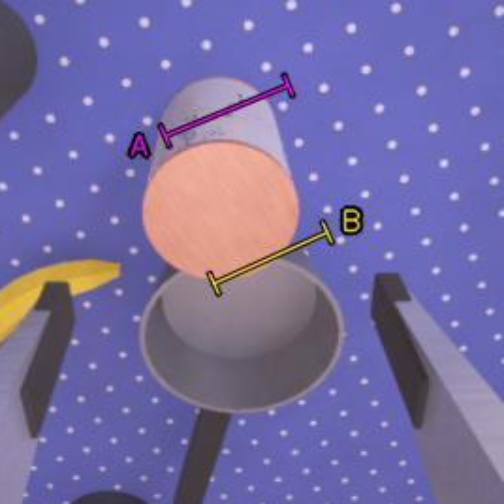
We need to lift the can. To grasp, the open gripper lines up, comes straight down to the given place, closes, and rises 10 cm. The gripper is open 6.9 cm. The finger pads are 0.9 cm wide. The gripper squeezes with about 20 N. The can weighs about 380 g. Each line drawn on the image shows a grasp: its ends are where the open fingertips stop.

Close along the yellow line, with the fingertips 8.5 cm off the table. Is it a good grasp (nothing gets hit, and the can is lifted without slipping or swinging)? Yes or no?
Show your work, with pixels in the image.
Open fingertips: [214, 283] and [327, 232]
Way in: clear.
Between the pads: nothing. They close 0.8 cm to the side of it.
Answer: No
